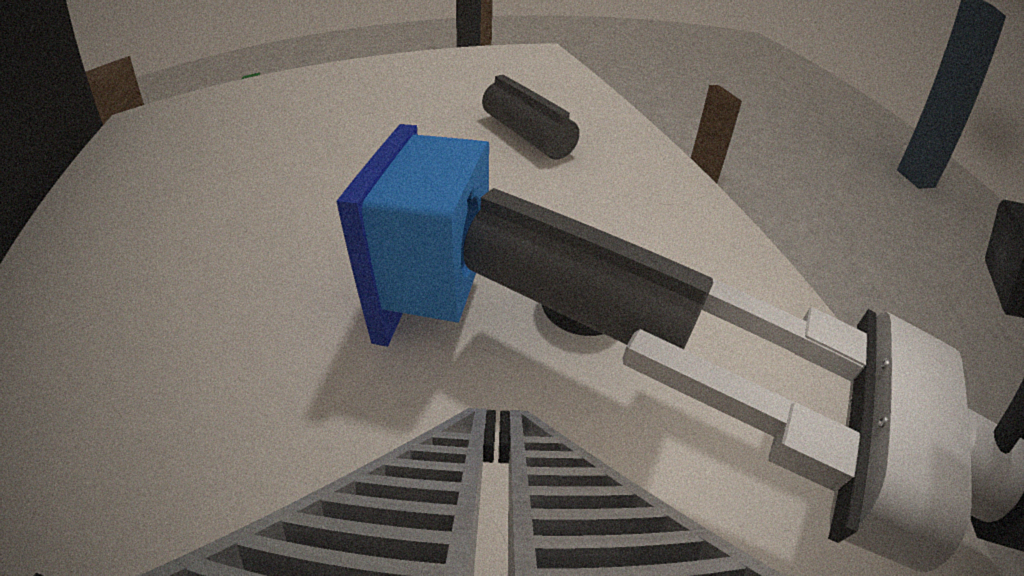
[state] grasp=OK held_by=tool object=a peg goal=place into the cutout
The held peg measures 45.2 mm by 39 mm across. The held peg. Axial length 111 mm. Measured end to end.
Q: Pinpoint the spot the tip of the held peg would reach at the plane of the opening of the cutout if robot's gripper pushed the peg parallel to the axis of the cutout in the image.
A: (471, 232)
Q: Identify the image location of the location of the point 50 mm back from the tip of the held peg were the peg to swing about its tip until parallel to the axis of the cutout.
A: (583, 249)
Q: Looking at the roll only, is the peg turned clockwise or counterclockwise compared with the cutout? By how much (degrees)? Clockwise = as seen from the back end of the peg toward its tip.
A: 0 deg
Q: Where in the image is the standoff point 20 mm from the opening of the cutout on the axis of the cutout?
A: (510, 242)
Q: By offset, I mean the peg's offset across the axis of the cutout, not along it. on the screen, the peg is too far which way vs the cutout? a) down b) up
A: b
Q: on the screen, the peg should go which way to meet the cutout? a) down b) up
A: a
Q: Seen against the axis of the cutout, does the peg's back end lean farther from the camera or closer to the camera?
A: Closer
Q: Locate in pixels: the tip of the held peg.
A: (485, 234)
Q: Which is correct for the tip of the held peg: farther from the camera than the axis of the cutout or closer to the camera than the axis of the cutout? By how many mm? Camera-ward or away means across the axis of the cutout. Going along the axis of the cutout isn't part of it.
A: Unclear from this view: probably between 5.0 mm closer and 6.0 mm farther. A closer look or another angle would help.
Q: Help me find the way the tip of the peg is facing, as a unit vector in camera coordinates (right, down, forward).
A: [-0.84, -0.40, 0.36]
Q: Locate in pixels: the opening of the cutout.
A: (471, 236)
